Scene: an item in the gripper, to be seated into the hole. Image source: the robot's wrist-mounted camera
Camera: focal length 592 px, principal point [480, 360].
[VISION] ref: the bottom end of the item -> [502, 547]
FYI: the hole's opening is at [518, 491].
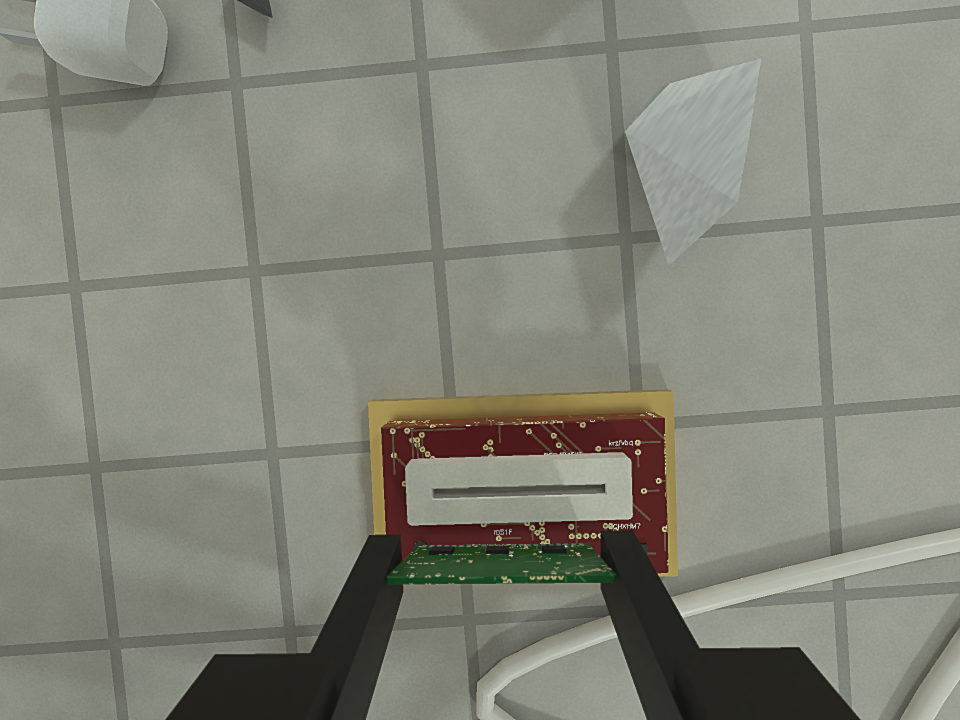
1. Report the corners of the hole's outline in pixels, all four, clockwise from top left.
[432, 489], [605, 484], [605, 493], [432, 498]
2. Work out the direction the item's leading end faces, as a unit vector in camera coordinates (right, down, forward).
[0.05, 0.16, 0.99]
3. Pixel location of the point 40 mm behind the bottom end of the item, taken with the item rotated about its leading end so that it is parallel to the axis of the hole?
[504, 617]
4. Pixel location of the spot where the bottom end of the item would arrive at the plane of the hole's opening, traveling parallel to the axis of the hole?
[502, 545]
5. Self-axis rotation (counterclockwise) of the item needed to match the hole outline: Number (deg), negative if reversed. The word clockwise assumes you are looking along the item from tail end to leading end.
1
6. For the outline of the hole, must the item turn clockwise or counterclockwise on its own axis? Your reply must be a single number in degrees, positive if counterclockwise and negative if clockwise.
1
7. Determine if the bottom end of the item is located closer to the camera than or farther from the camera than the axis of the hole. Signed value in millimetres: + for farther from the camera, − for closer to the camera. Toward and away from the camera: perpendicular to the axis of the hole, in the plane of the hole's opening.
14.5
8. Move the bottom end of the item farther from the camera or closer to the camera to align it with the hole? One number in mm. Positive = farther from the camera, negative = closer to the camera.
-14.5
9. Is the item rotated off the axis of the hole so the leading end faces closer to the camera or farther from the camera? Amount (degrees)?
farther, 12°
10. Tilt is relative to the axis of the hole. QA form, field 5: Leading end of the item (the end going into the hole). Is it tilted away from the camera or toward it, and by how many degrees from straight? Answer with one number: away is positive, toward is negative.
12°
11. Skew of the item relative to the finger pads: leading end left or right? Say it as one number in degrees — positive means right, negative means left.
1
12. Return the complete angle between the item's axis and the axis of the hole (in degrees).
12°
